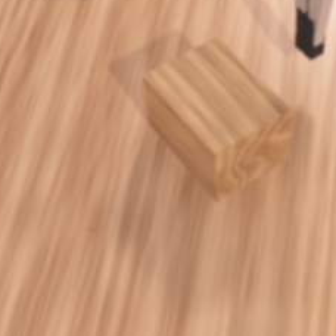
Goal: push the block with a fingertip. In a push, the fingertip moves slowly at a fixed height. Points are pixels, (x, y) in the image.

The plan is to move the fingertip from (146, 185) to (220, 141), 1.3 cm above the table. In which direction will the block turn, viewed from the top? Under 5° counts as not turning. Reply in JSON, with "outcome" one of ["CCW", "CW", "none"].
{"outcome": "CCW"}
